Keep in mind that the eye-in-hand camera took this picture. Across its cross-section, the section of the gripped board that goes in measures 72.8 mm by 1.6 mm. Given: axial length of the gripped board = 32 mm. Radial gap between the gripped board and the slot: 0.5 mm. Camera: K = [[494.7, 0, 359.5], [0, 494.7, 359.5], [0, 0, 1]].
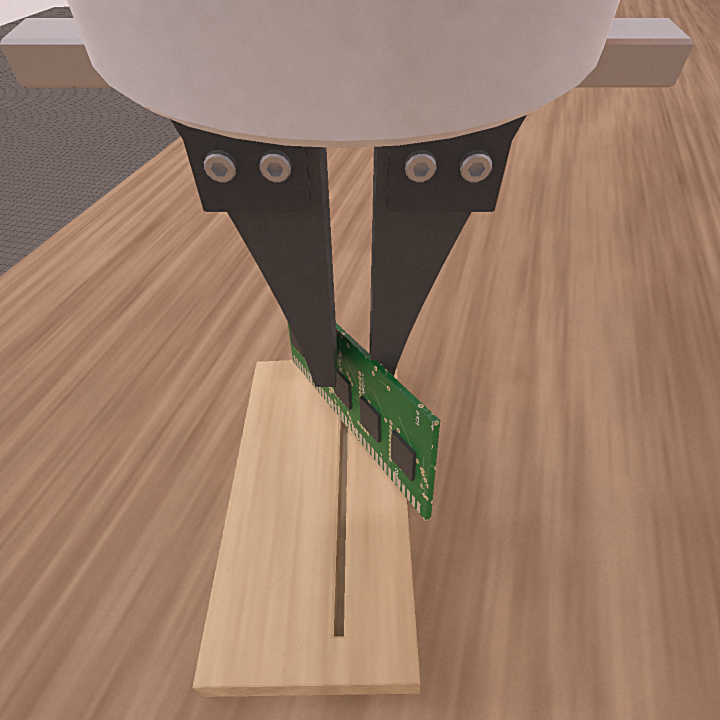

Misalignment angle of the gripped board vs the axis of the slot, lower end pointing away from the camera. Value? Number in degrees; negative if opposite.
-9

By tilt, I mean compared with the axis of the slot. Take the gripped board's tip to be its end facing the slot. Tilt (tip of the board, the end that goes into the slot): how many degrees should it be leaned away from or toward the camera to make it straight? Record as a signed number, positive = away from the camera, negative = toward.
9°

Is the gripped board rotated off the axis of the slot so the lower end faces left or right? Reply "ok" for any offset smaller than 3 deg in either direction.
Left

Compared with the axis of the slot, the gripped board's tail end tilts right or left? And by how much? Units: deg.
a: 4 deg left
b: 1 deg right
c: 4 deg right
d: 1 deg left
c

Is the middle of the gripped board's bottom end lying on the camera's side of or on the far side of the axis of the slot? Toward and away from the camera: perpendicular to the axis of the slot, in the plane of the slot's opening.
Far side

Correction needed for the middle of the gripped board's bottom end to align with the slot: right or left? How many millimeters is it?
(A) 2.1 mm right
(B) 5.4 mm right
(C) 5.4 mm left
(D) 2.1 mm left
C

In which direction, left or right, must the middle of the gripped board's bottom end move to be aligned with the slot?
Left

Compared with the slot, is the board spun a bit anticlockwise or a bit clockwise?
anticlockwise

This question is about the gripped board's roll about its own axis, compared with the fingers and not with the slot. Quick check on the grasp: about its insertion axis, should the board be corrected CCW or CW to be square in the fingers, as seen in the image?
CW

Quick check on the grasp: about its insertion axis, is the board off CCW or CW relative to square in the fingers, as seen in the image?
CCW

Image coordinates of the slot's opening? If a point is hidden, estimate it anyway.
(342, 496)

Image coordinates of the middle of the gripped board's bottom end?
(349, 426)

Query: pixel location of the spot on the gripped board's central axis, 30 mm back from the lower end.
(344, 338)

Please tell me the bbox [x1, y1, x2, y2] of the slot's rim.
[333, 400, 348, 632]

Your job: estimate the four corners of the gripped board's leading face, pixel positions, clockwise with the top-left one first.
(294, 364), (299, 362), (427, 514), (421, 517)

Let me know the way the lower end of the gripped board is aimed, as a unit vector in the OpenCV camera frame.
[0.03, 0.80, 0.60]

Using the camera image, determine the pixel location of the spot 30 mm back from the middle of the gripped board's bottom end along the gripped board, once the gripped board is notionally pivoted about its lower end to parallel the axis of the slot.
(339, 352)

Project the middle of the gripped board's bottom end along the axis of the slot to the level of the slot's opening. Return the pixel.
(354, 461)
